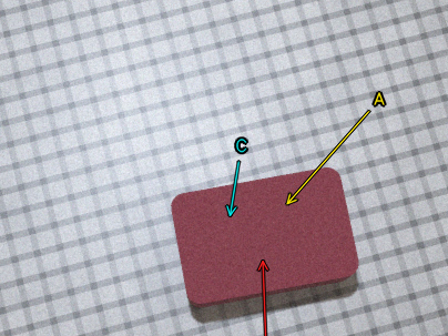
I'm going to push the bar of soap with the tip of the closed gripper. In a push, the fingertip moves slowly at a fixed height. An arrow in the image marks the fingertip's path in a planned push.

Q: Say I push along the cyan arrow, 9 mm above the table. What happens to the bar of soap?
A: It slides, and turns counterclockwise by about 20° (seen from above).
